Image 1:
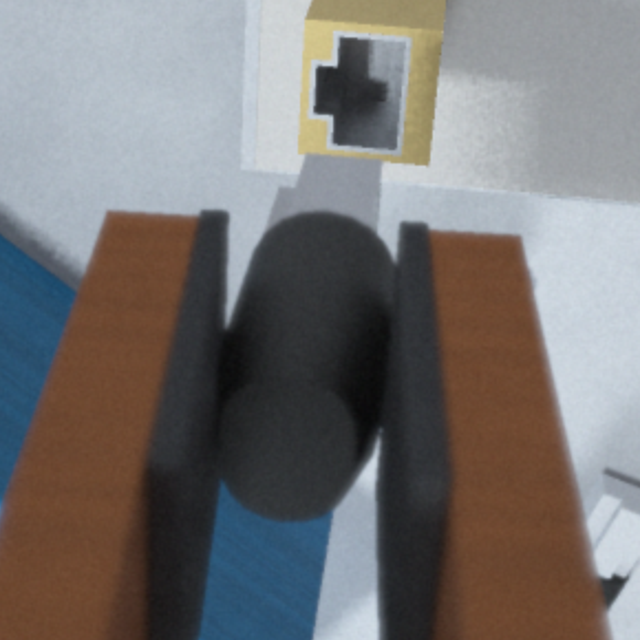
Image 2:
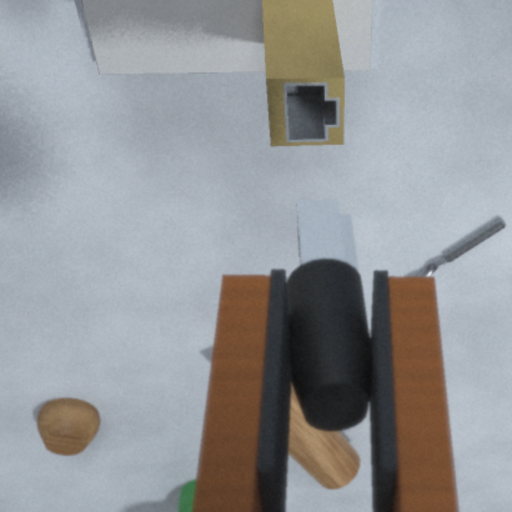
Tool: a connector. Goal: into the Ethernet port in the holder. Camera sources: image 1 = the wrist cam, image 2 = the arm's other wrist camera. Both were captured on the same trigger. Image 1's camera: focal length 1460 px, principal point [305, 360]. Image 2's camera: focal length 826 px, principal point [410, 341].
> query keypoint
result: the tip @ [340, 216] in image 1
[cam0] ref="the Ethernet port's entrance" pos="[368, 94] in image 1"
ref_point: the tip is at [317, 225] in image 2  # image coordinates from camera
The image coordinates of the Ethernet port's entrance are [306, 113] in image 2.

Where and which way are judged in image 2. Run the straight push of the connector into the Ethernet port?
Yes. It's lined up and straight, so guide it straight in.

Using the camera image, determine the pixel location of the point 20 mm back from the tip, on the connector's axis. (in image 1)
[315, 325]

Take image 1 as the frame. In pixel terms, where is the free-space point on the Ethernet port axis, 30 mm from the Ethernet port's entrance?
[342, 207]

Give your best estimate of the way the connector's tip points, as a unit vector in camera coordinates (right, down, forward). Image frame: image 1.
[0.11, -0.49, 0.86]

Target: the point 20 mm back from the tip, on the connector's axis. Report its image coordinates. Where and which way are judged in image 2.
[326, 314]

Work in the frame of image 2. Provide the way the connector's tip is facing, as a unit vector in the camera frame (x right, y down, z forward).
[-0.14, -0.76, 0.63]

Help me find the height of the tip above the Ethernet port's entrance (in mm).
32.0

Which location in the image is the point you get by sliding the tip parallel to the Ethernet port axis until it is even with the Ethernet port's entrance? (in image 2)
[306, 112]

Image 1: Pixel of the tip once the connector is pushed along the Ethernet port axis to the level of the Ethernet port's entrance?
[367, 94]
